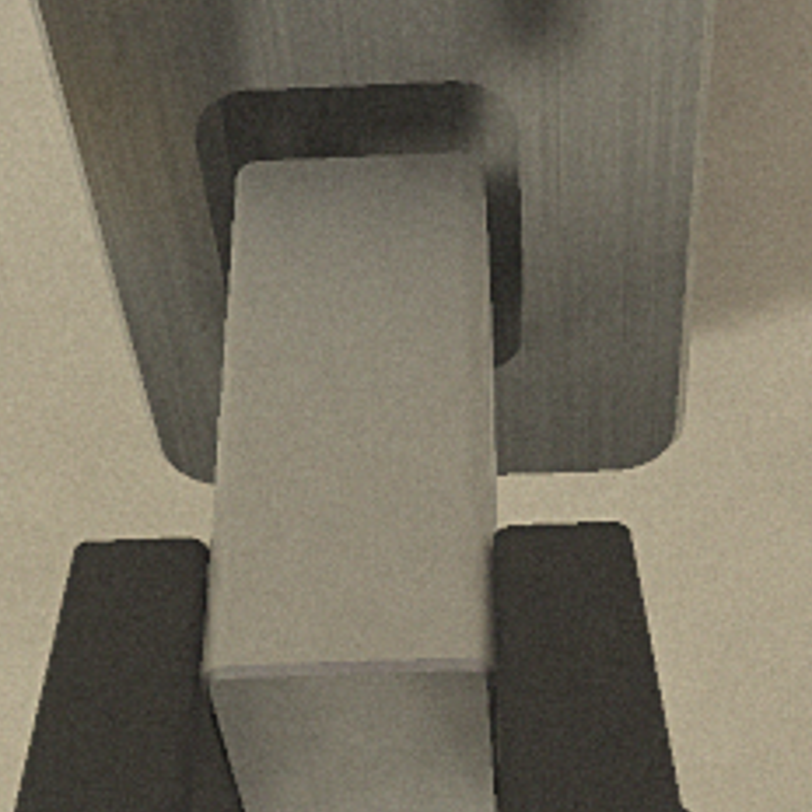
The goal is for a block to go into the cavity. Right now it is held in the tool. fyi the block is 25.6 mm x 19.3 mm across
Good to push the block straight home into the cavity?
Yes. It's lined up and straight, so guide it straight in.
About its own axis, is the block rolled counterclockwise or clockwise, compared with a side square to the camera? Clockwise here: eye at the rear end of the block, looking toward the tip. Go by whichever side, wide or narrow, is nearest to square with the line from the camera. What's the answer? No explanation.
counterclockwise
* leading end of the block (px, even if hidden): (372, 274)
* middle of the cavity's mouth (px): (369, 243)
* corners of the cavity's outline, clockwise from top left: (184, 92), (517, 78), (525, 371), (245, 382)
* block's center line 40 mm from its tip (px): (365, 676)
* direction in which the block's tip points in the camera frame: [-0.01, -0.86, 0.51]
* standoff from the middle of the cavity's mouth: 1 mm
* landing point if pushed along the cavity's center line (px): (373, 262)
